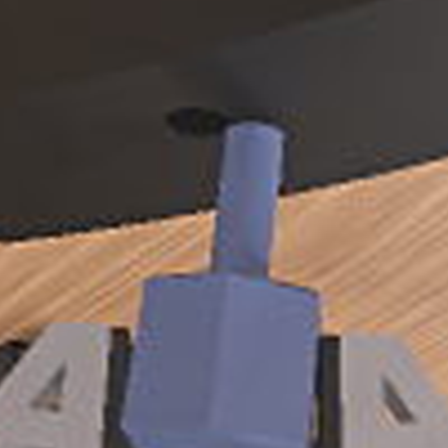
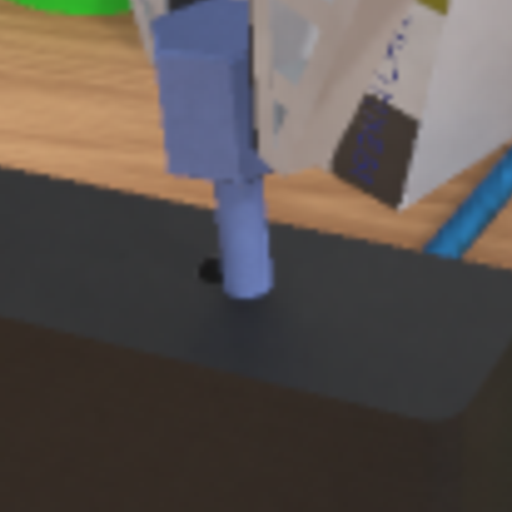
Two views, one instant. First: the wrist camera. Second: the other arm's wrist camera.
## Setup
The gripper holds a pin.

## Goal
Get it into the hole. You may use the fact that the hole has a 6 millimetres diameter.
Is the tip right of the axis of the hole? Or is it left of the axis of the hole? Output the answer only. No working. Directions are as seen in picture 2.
right
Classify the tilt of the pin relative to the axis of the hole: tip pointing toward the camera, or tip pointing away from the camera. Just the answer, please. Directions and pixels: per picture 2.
toward
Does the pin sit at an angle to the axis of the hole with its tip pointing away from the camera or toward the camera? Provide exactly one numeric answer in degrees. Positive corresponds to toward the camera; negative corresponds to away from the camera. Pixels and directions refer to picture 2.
2
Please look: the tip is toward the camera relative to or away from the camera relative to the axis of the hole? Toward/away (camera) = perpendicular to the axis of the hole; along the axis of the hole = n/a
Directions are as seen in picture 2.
toward
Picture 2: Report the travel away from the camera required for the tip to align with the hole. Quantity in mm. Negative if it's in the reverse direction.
4.8
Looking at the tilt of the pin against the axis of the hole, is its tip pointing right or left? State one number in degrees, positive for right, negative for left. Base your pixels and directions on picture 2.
2
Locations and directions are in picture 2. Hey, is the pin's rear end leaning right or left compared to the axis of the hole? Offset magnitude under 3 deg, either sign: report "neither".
neither
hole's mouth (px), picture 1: [196, 124]
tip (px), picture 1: [255, 131]
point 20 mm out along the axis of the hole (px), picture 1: [178, 324]
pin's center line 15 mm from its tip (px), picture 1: [238, 279]
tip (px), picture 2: [248, 288]
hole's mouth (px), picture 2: [224, 268]
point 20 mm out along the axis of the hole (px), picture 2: [215, 108]
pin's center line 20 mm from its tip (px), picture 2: [232, 123]
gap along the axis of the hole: 0.3 mm
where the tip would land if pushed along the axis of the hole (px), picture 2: [248, 290]
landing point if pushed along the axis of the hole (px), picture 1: [255, 128]
